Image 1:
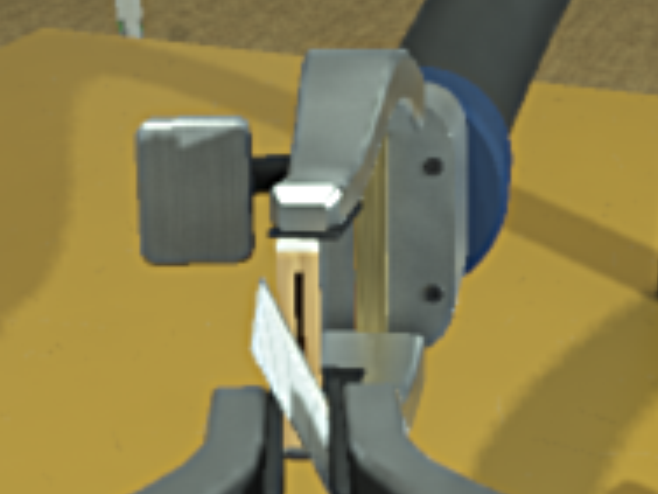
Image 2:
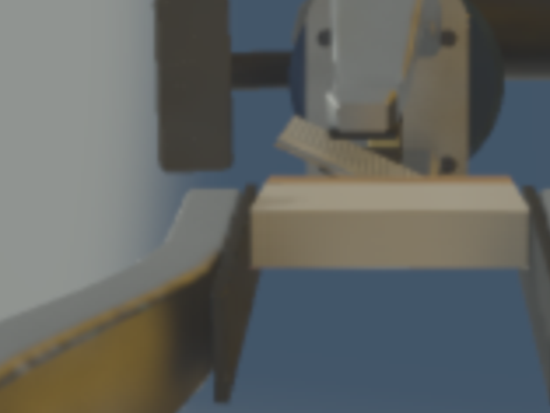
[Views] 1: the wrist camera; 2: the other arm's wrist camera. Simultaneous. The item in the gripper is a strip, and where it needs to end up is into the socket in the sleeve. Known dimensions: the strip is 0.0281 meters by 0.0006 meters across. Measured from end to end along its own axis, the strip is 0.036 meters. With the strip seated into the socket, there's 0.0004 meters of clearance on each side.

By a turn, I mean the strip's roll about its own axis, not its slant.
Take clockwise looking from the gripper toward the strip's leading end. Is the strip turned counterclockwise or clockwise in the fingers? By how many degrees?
Counterclockwise, 25 degrees

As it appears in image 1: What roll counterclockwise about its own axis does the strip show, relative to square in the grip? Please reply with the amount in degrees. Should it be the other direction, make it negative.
+25

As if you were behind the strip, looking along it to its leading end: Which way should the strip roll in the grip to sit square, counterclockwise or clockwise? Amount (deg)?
Clockwise, 25 degrees
